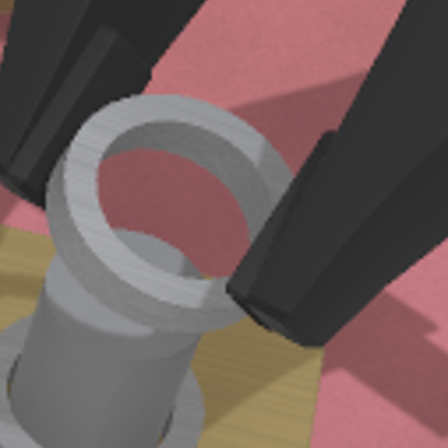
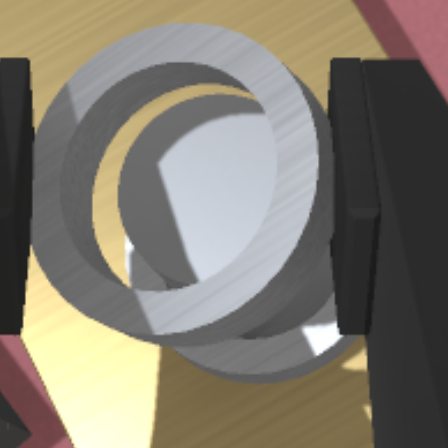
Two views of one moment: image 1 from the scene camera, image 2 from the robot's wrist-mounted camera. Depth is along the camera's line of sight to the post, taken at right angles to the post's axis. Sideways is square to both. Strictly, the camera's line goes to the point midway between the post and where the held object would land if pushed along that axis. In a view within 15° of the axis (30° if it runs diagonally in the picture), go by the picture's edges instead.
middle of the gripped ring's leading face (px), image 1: (162, 226)
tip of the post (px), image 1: (127, 293)
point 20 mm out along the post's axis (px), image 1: (174, 163)
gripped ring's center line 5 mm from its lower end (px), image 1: (183, 200)
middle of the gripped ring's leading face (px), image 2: (195, 193)
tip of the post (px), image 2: (214, 188)
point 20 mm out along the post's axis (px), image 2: (162, 111)
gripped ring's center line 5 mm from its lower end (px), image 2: (167, 175)
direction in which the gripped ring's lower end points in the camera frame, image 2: [0.39, 0.33, 0.86]
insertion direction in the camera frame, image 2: [0.20, 0.34, 0.92]
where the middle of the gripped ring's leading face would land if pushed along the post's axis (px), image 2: (215, 221)
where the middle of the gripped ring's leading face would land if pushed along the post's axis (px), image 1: (143, 278)
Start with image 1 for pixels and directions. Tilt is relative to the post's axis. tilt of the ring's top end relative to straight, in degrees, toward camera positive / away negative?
+5°
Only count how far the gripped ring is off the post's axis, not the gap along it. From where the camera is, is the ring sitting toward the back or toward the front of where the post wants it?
back
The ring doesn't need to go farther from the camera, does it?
No, it doesn't.
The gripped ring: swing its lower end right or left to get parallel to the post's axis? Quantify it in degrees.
right, 11 deg
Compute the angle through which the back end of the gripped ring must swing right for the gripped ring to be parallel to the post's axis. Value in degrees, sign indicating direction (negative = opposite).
-11
